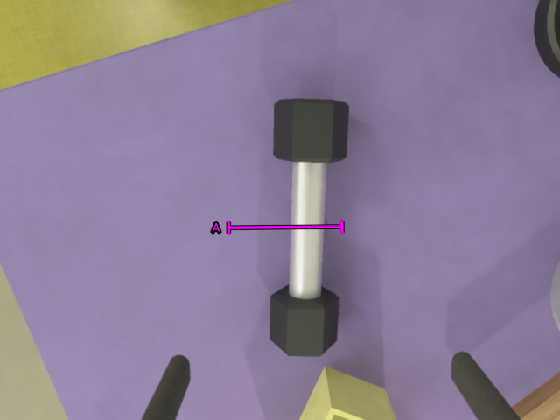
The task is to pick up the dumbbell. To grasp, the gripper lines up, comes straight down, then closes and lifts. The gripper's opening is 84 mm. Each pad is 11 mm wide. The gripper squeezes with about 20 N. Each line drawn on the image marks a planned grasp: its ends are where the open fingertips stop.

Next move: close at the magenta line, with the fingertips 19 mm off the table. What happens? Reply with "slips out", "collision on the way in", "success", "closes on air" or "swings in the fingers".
success
